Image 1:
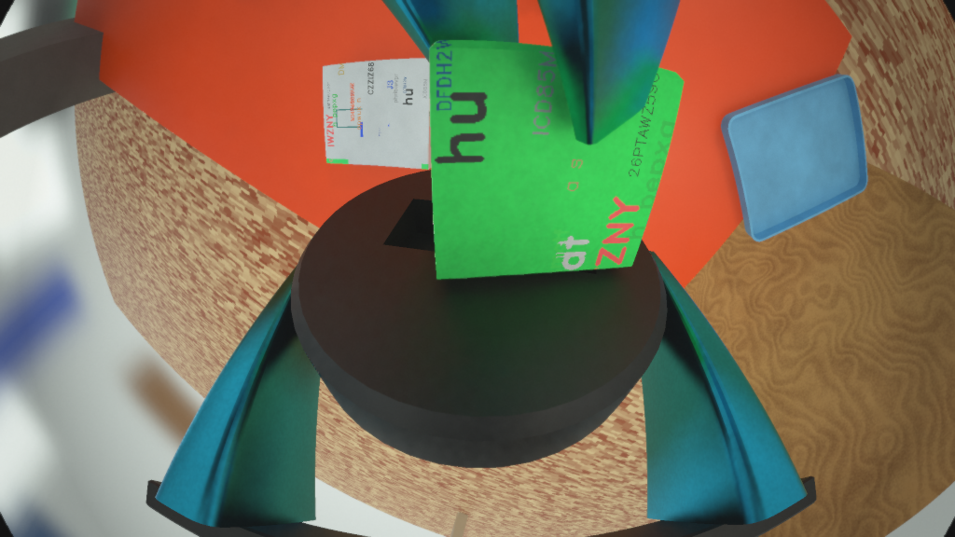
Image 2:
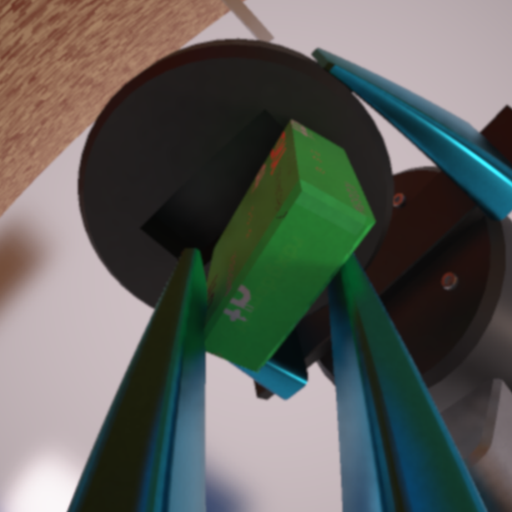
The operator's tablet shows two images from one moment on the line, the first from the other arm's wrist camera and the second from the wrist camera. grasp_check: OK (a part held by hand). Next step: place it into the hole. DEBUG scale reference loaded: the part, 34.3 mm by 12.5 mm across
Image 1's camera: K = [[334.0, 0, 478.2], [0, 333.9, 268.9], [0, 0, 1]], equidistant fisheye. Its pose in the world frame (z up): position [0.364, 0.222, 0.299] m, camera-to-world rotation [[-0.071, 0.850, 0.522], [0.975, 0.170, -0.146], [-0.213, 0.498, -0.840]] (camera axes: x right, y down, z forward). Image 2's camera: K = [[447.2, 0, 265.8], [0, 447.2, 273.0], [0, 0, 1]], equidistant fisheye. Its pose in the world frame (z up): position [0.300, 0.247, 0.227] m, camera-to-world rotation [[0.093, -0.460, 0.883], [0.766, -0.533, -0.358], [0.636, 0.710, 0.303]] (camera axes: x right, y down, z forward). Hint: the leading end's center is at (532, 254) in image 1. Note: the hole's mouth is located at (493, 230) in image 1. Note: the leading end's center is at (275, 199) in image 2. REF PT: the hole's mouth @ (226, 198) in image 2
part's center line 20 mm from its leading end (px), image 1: (548, 145)
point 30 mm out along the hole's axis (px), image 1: (504, 75)
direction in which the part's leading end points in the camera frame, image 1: [-0.03, 0.78, 0.62]
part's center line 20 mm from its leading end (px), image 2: (275, 245)
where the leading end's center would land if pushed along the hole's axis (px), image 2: (275, 197)
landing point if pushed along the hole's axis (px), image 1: (532, 258)
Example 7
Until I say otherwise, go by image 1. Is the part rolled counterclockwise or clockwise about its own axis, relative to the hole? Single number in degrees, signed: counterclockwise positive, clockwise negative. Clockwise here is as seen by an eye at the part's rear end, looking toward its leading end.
18
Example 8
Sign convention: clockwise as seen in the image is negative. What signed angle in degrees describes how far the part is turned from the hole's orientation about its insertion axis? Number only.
18
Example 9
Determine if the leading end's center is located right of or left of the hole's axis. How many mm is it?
7.8 mm right
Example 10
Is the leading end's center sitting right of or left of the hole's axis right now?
right
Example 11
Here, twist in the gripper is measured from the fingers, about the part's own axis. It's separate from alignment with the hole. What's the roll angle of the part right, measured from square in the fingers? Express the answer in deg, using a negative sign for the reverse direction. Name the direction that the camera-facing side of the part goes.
-31
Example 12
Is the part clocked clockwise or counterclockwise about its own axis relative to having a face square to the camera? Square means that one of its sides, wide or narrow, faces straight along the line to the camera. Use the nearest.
counterclockwise
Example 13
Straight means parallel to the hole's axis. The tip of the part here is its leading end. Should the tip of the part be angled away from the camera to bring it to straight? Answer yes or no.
yes
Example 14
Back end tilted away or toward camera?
away
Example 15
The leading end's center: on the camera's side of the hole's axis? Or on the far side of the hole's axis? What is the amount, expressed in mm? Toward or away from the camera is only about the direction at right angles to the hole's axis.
7.4 mm to the camera's side
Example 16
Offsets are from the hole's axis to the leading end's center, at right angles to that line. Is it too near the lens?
Yes
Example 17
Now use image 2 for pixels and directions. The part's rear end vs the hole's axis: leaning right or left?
left
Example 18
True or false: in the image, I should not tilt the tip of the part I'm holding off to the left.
False
